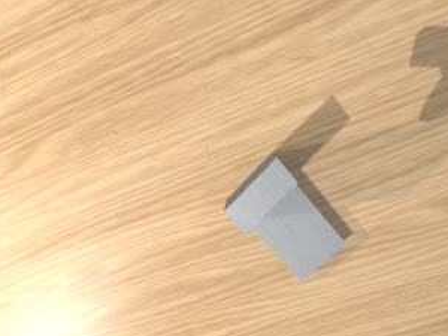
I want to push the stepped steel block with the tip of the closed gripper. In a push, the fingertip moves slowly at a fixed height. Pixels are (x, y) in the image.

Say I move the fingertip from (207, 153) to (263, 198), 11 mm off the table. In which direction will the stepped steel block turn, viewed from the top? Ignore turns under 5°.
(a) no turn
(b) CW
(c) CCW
a
